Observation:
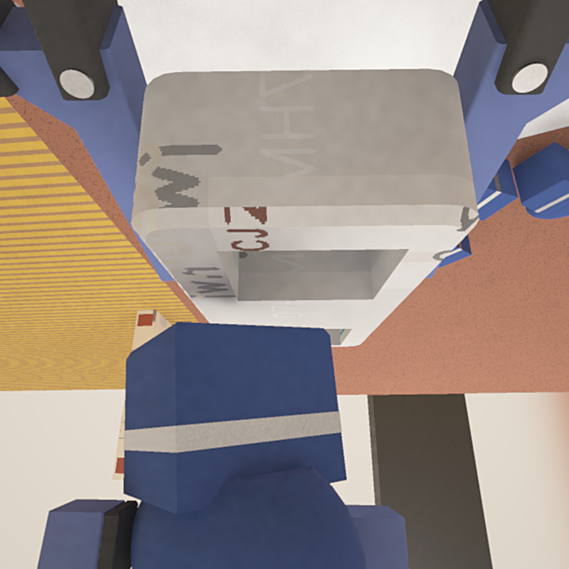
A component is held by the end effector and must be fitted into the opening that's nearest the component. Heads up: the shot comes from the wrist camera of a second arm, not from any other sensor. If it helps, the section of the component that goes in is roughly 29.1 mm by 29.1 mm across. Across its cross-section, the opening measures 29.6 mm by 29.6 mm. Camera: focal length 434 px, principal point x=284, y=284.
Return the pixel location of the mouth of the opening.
x=308, y=279
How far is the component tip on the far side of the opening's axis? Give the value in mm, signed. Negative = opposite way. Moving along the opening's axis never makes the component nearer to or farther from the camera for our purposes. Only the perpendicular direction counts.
6.8
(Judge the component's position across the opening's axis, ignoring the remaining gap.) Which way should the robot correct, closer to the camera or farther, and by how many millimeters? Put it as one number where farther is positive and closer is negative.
-6.8 mm
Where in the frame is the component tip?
x=223, y=340
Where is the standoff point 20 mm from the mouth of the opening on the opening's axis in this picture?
x=311, y=390
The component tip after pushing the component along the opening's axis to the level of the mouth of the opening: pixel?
x=224, y=289
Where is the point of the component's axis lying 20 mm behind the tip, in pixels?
x=228, y=451
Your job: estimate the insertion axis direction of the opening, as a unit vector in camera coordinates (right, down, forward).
[-0.01, -0.96, 0.30]
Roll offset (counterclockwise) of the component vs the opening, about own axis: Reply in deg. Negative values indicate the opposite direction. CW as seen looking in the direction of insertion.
-33.0
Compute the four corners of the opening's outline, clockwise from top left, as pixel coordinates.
x=216, y=251, x=409, y=249, x=373, y=299, x=237, y=301
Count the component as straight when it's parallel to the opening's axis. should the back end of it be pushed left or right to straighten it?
left
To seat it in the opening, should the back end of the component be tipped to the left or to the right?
left
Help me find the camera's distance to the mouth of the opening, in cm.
8.1 cm
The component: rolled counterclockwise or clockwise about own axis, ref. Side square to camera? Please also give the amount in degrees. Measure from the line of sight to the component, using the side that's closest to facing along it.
25.3° clockwise
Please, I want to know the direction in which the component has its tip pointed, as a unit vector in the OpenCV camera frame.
[-0.09, -0.95, 0.29]
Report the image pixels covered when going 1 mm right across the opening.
5.4
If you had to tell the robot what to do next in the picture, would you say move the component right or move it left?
I'd say move it right.
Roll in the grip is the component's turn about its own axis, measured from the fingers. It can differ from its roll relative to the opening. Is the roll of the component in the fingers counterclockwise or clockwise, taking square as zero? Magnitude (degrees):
29.6° clockwise
